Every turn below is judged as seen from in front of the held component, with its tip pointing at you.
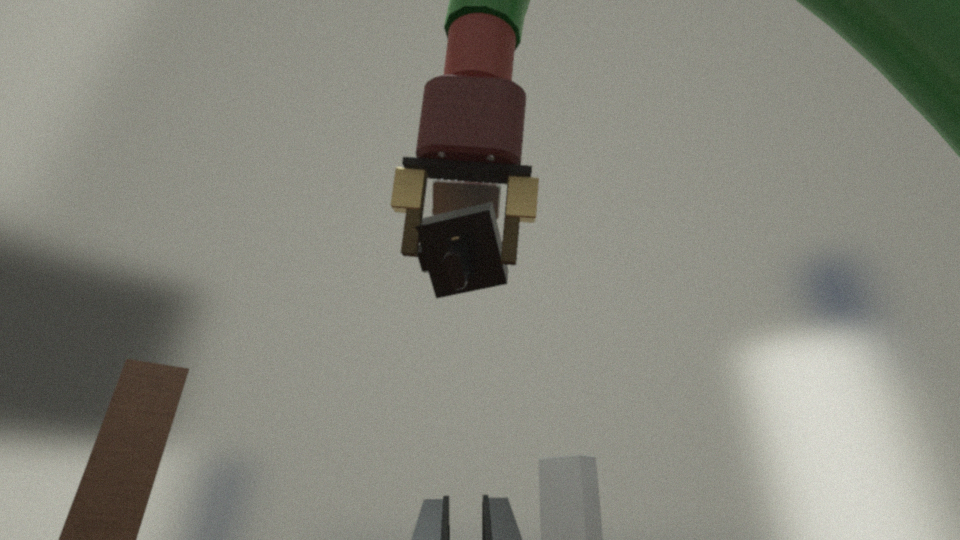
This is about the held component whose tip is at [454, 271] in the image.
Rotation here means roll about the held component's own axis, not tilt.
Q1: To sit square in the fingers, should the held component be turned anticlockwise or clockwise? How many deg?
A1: Clockwise, 17 degrees
